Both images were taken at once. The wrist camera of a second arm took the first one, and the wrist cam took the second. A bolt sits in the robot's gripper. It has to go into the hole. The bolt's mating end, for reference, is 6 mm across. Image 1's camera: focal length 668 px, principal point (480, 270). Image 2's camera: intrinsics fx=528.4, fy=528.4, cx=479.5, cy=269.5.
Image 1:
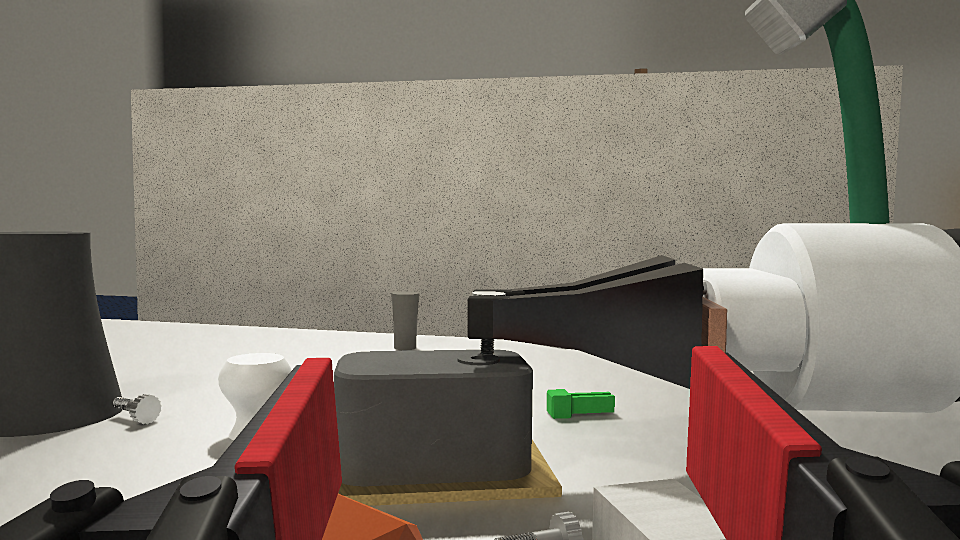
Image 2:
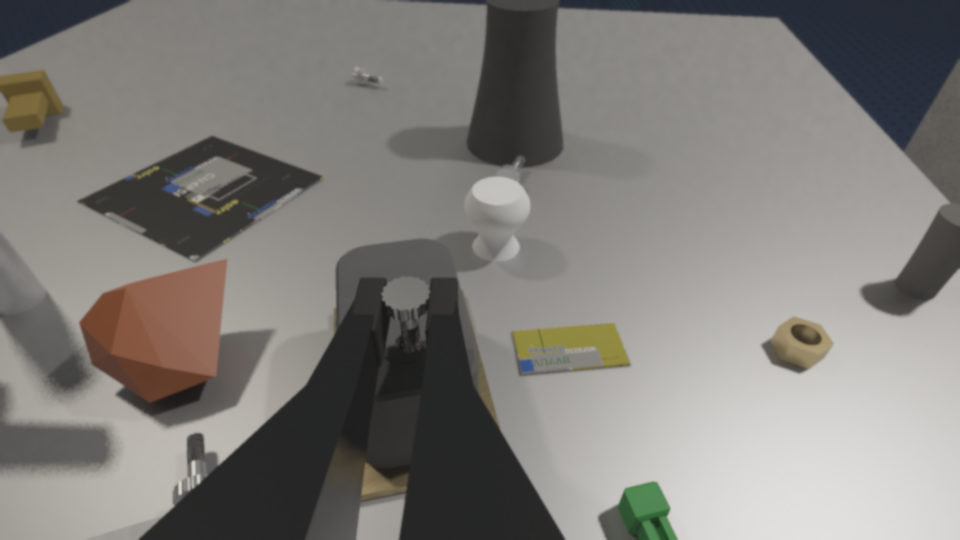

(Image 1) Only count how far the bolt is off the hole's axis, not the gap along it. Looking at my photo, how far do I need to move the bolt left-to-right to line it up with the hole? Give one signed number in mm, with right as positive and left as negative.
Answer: -3.4 mm
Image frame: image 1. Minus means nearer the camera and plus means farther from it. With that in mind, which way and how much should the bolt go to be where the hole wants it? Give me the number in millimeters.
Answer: -2.6 mm
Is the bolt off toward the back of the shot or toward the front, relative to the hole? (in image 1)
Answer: Toward the back
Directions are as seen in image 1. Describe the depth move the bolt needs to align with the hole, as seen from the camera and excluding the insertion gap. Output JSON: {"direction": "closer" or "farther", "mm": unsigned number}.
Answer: {"direction": "closer", "mm": 2.6}
